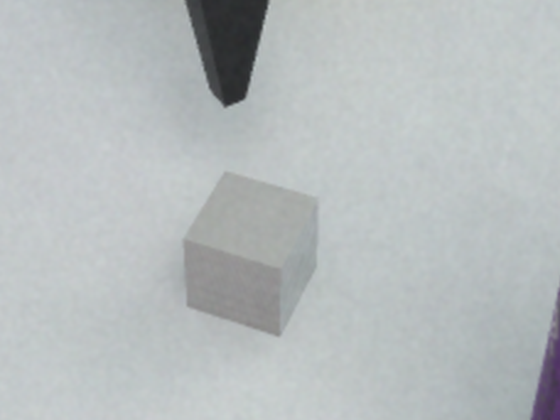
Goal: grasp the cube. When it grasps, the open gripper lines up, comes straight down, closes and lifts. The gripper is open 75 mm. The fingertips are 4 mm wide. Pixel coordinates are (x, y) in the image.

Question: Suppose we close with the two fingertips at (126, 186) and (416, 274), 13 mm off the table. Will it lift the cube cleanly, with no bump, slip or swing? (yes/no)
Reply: yes
